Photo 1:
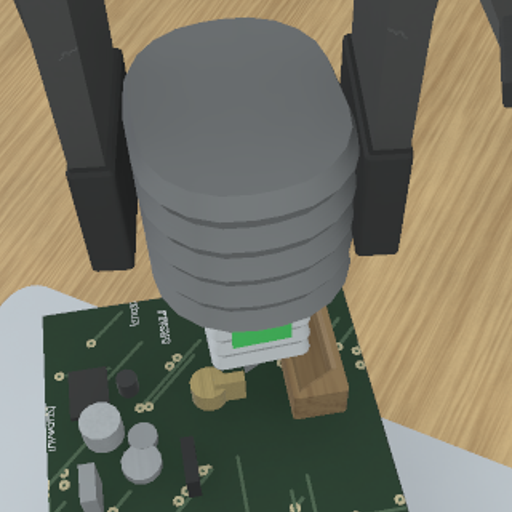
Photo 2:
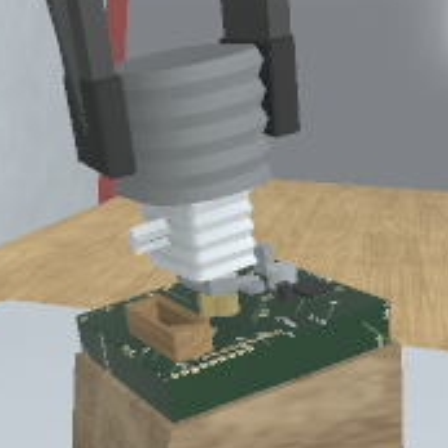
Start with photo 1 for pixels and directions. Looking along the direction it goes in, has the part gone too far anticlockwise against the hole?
Yes
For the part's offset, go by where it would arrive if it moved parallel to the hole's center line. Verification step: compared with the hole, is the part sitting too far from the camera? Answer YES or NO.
NO
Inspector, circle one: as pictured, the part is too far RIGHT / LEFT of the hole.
Left
